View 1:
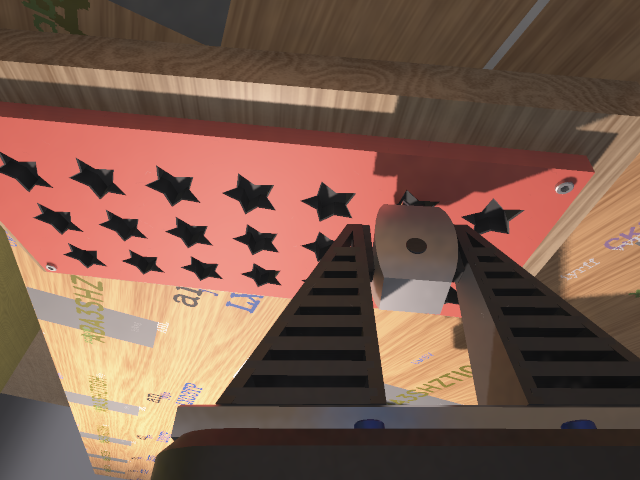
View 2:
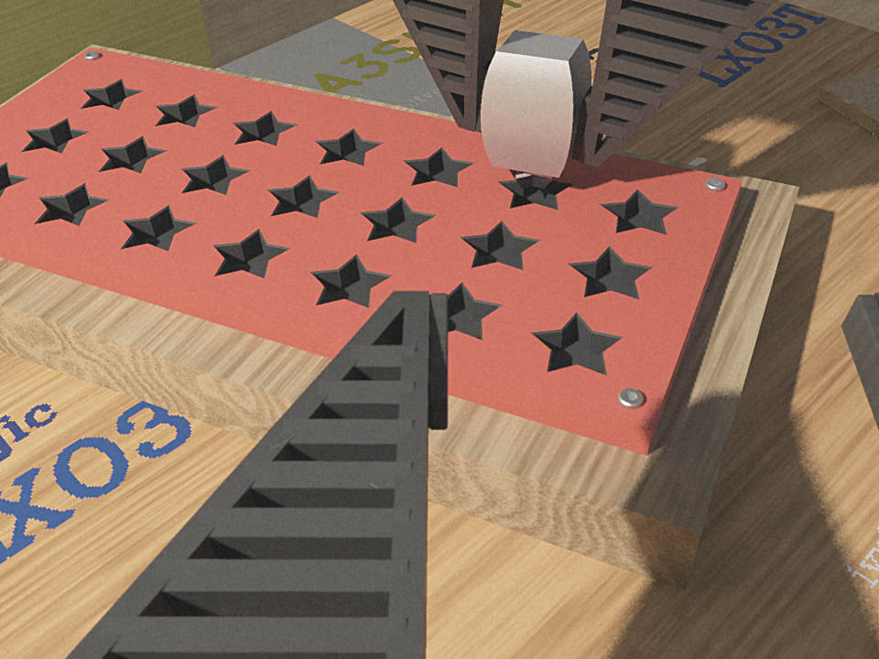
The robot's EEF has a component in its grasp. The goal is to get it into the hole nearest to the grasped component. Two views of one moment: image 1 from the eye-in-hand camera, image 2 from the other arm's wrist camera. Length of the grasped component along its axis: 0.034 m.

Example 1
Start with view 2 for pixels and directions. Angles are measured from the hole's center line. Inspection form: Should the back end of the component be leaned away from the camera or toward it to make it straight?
The back end should be leaned 5° toward the camera.
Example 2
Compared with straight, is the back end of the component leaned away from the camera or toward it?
Away from the camera
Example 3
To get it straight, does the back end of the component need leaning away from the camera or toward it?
Toward the camera
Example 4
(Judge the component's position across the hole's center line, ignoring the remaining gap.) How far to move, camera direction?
2 mm toward the camera.
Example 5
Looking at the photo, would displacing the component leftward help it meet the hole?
No
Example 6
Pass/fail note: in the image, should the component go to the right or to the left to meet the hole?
To the right
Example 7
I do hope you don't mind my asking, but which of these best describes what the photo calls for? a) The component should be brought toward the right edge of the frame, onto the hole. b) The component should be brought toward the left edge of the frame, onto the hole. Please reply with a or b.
a
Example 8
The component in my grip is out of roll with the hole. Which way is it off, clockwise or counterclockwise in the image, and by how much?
Counterclockwise, by 4°.
